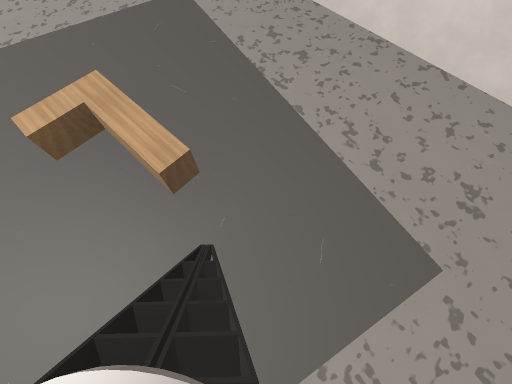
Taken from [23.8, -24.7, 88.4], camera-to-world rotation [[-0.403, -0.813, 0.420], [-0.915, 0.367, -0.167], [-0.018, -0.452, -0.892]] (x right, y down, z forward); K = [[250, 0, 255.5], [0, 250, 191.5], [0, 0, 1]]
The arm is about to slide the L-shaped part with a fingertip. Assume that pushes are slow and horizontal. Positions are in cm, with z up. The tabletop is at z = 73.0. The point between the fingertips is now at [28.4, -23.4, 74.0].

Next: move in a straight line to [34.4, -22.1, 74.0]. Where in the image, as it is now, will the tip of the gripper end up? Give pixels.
[160, 176]

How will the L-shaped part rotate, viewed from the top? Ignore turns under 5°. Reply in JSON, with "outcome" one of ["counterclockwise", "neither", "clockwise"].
{"outcome": "neither"}

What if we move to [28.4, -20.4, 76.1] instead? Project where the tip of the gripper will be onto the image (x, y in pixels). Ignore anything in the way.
[141, 263]
